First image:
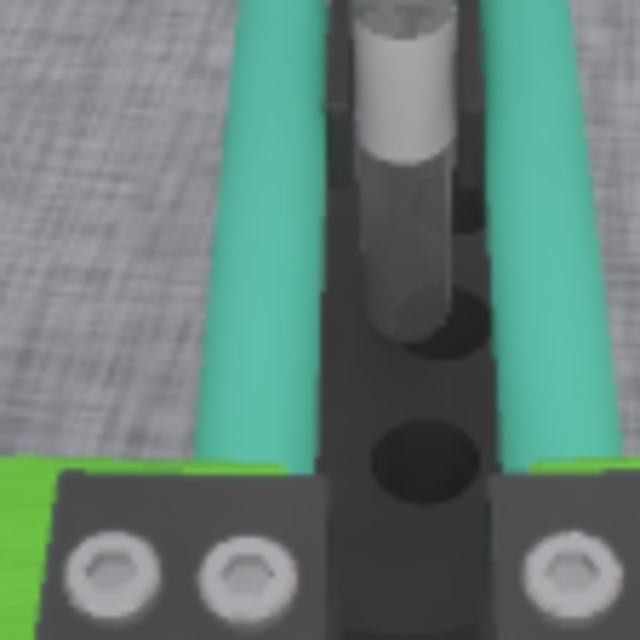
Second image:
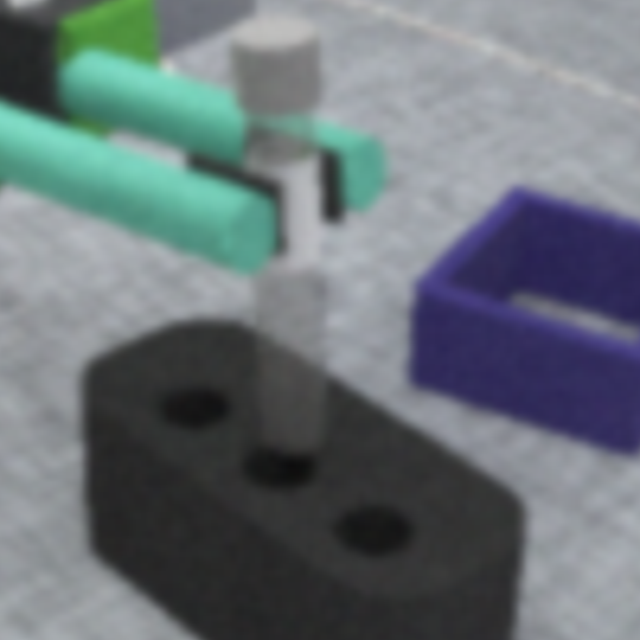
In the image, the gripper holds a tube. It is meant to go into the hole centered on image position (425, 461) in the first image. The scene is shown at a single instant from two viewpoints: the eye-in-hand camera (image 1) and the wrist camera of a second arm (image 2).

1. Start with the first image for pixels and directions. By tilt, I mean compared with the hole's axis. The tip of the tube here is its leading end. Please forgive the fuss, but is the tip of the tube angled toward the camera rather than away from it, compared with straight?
No

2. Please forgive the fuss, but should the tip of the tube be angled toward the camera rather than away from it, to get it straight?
Yes

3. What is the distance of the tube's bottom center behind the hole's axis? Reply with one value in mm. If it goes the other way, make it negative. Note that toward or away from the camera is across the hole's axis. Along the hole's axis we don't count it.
18

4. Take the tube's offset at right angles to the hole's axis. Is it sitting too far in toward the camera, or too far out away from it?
Too far out away from it

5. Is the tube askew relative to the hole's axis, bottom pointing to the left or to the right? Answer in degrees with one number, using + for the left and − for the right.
0.6
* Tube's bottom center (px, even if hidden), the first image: [407, 326]
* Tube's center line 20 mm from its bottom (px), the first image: [405, 199]
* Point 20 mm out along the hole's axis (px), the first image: [423, 326]
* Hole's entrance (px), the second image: [194, 407]
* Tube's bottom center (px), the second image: [296, 451]
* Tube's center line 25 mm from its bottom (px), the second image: [288, 290]
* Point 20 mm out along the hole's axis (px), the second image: [193, 284]
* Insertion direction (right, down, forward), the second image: [0.02, 0.81, 0.58]
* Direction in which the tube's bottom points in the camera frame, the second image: [0.08, 0.84, 0.54]
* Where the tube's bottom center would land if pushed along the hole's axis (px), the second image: [296, 452]
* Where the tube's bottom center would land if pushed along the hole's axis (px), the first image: [407, 327]

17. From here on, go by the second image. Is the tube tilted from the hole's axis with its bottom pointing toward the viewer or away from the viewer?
Toward

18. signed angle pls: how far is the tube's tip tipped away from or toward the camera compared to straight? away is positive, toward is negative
-2.4°
